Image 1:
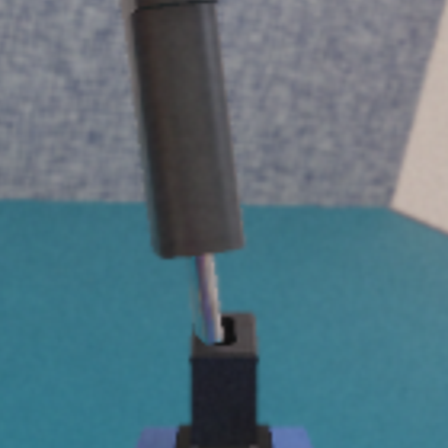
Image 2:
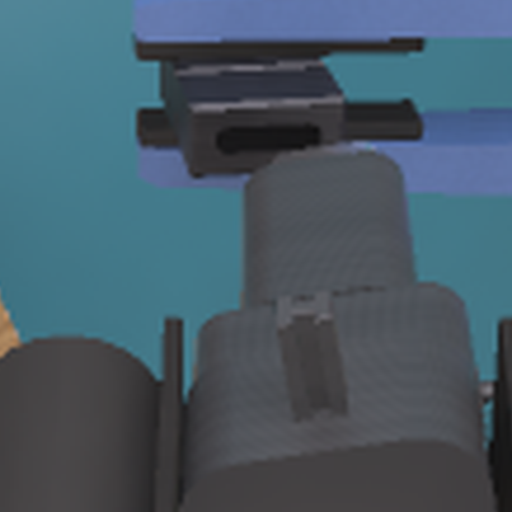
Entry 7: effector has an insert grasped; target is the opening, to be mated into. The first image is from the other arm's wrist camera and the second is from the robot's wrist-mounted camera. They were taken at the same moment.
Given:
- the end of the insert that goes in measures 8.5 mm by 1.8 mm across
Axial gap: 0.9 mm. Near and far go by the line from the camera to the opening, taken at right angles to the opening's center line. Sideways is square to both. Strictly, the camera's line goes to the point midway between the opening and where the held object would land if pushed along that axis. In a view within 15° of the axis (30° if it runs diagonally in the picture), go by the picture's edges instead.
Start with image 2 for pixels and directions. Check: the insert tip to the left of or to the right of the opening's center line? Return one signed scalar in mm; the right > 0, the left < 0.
3.3
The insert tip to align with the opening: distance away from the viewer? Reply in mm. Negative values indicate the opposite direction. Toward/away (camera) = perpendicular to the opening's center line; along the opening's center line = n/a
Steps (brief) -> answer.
Image 2: leading end at (322, 155), opening at (268, 138)
Image 1: leading end at (208, 336), opening at (224, 330)
Let g be the gap along the axis, d the offset away from image 2's camera, and s the offset to the right in image 2
s ≈ 3.3 mm
In image 2 it looks 3.3 mm out along the axis: 0.35 g + 0.94 d - 0.02 s = 3.3
In image 1 it looks -0.6 mm out along the axis: 0.95 g - 0.14 d - 0.28 s = -0.6
Solving: g = 0.8 mm, d = 3.3 mm
Answer: -3.3
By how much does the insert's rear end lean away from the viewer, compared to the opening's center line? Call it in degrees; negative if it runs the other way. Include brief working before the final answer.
Leading end at (322, 155)
30 mm back along its center line: (332, 339)
If it were straight, that would be at (397, 291)
The difference has a component of 15.8 px away from the viewer
At about 12.7 px/mm, that's 15.8 / 12.7 = 1.2 mm
Its rear end leans asin(1.2 / 30) = 2° that way, so its leading end points toward the viewer
Answer: 2
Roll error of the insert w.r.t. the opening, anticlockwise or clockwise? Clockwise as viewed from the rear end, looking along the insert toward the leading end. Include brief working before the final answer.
Across its leading end, its midline runs from (275, 163) to (370, 148)
Matched to the opening, that would run from (275, 155) to (370, 155)
So it's rolled about 10° anticlockwise
Answer: Anticlockwise
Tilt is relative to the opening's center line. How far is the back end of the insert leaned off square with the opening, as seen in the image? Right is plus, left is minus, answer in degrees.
-11°
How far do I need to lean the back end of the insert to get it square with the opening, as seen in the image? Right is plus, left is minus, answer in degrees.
11°
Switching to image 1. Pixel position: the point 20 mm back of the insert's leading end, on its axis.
(182, 124)
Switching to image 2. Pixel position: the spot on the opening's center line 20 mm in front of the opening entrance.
(310, 222)
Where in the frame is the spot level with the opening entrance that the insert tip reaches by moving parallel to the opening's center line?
(321, 152)
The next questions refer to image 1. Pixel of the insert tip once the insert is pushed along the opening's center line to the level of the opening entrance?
(208, 345)
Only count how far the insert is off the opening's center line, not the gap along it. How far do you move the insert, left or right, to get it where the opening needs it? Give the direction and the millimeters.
1.5 mm right
